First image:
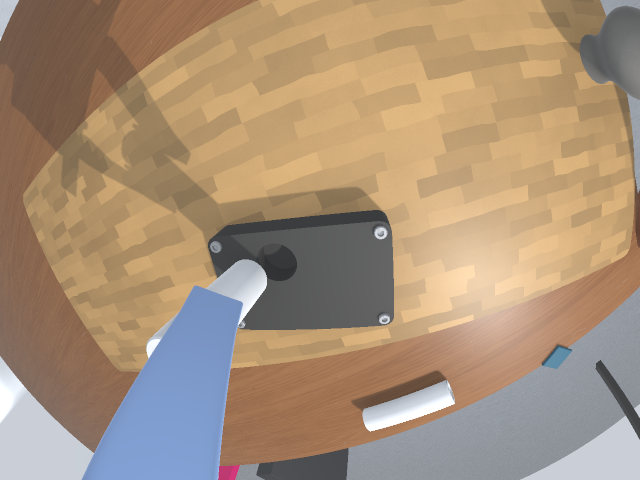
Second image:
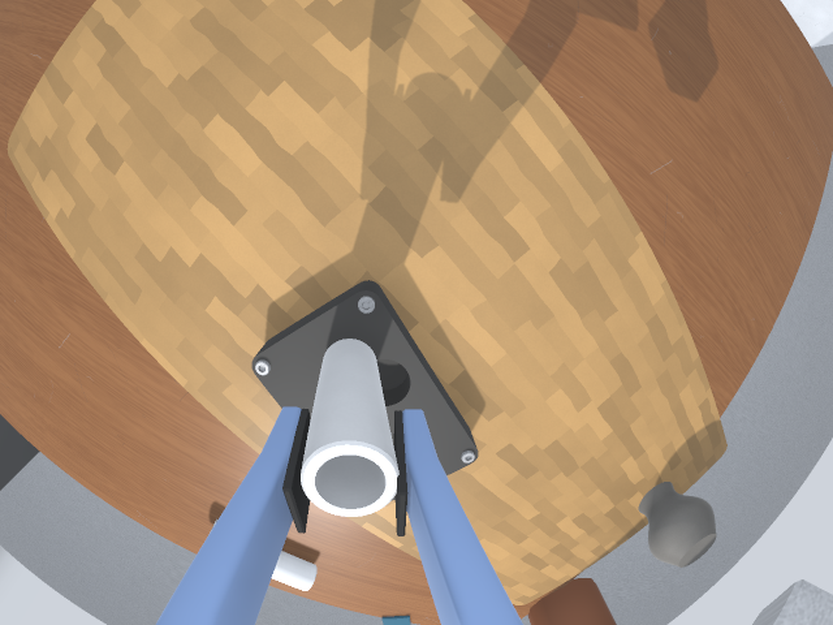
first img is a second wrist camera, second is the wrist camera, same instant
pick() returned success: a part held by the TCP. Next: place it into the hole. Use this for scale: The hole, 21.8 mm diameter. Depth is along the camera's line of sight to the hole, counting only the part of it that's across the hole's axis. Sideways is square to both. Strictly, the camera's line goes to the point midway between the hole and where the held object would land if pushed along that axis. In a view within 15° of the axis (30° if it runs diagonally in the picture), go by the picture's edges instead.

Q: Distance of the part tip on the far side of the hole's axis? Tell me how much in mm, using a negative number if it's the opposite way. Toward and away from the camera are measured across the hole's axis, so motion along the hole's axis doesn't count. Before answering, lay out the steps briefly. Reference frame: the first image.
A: The first image: leading end at [248, 278], hole at [276, 262]
The second image: leading end at [349, 364], hole at [383, 383]
Let g be the gap along the axis, d the offset away from the first image's camera, and s the offset to the right in the first image
s ≈ -8.3 mm
In the first image it looks 14.2 mm out along the axis: 0.52 g + 0.86 d + 0.05 s = 14.2
In the second image it looks -13.1 mm across the axis (right is positive): -0.99 d - 0.14 s = -13.1
Solving: g = 4.3 mm, d = 14.4 mm
Final answer: 14.4
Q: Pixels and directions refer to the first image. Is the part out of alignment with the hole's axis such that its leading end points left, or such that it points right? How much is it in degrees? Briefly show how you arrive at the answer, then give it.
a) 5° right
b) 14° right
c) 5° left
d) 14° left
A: Leading end at [248, 278]
20 mm back along its center line: [232, 294]
If it were straight, that would be at [234, 299]
The difference has a component of 3.8 px left
At about 2.13 px/mm, that's 3.8 / 2.13 = 1.8 mm
Its back end leans asin(1.8 / 20) = 5° that way, so its leading end points right
Final answer: a
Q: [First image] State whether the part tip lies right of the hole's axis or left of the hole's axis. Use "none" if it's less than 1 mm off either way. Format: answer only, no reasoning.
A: Left
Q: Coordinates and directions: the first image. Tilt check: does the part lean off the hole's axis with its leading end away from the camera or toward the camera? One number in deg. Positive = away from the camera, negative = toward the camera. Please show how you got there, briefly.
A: Leading end at [248, 278]
20 mm back along its center line: [232, 294]
If it were straight, that would be at [234, 299]
The difference has a component of 2.2 px toward the camera
At about 1.58 px/mm, that's 2.2 / 1.58 = 1.4 mm
Its back end leans asin(1.4 / 20) = 4° that way, so its leading end points away from the camera
Final answer: 4
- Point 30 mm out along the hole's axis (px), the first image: [259, 294]
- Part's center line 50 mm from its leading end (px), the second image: [349, 430]
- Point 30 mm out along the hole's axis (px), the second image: [384, 424]
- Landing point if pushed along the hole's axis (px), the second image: [350, 360]
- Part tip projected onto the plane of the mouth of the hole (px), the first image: [251, 274]
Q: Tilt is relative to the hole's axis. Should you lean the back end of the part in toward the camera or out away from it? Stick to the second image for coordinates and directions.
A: away
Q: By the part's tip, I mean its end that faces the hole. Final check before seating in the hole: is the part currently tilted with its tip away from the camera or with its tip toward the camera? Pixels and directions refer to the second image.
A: It is tilted with its tip 5° away from the camera.
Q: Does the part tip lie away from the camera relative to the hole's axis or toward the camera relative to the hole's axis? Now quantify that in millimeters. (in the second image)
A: Toward, 8.9 mm
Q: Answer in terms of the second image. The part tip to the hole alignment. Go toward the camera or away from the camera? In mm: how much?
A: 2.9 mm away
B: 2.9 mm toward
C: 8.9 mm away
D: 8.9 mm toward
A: C
